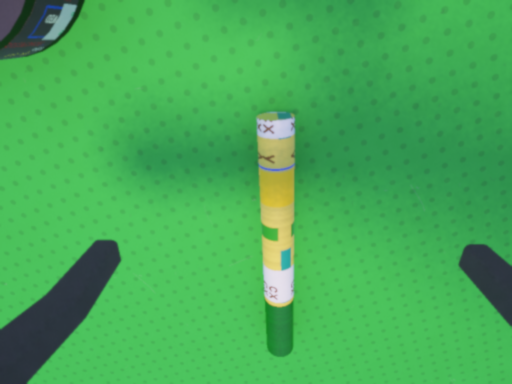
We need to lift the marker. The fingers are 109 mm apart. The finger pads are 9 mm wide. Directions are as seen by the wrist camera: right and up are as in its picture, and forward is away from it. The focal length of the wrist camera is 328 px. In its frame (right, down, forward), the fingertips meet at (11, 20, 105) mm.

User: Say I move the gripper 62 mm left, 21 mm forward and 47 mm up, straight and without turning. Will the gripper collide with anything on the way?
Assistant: No.

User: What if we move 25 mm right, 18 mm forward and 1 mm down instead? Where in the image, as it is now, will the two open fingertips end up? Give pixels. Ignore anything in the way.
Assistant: (205, 246) and (495, 250)

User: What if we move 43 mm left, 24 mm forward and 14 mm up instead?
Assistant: (35, 205) and (313, 208)
